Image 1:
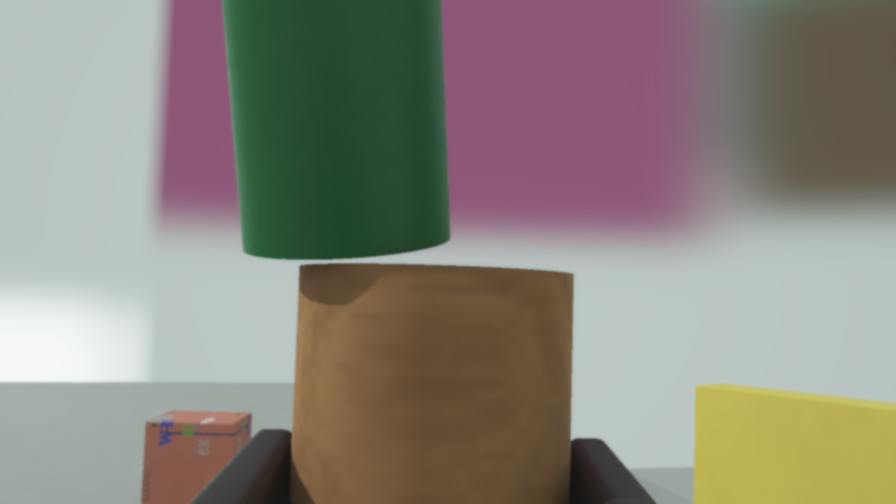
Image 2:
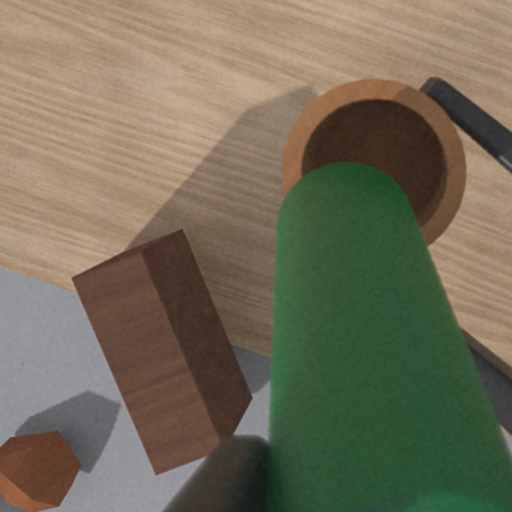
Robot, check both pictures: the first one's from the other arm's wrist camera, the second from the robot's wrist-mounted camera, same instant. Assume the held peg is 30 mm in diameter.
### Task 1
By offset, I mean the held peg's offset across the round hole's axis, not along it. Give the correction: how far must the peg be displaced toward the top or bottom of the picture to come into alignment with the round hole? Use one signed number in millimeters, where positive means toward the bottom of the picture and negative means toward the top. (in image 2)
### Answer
-12.1 mm
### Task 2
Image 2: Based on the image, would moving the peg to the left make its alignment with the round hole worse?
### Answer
Yes
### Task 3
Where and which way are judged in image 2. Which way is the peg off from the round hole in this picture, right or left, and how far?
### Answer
Left, 6.1 mm
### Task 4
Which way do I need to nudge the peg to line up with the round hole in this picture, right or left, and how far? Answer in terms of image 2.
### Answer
Right, 6.1 mm
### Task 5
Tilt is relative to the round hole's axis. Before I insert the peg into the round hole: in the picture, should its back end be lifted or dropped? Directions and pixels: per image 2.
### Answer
Lifted
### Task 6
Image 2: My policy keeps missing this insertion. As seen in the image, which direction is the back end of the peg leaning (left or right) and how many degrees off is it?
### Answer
Right, 7 degrees
